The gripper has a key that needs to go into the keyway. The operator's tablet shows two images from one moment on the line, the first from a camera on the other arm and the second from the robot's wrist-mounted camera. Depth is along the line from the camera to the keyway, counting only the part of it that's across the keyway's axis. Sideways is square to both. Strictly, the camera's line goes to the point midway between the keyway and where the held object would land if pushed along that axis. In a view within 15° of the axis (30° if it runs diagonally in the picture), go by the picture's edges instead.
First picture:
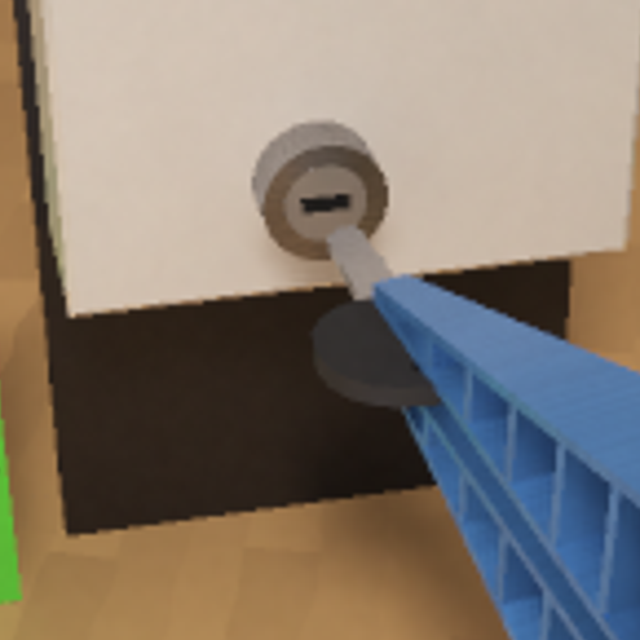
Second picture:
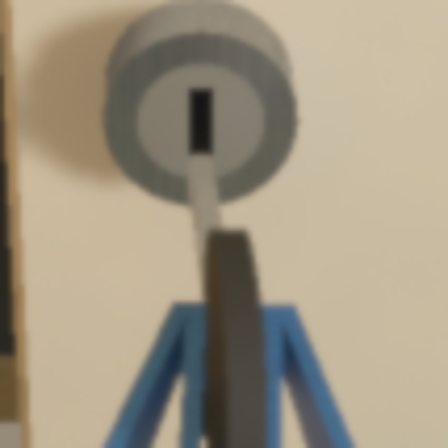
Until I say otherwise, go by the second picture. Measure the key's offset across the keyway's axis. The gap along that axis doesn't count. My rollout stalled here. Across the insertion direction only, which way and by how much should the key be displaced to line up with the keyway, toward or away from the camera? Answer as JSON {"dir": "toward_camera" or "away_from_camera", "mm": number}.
{"dir": "toward_camera", "mm": 1.2}
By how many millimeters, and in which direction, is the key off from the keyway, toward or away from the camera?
1.2 mm away from the camera
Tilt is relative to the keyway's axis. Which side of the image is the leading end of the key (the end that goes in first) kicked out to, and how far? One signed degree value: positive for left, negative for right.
3°
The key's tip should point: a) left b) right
b
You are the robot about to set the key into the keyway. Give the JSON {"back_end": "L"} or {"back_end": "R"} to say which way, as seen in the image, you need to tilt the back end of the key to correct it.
{"back_end": "L"}
